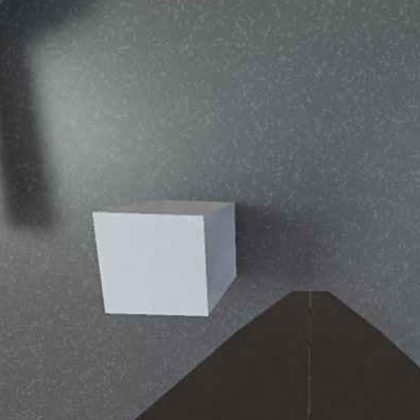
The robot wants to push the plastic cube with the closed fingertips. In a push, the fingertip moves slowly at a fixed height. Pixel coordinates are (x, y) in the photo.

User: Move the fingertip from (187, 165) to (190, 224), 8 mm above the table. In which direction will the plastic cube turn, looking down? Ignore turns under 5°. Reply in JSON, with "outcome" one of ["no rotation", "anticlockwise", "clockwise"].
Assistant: {"outcome": "no rotation"}
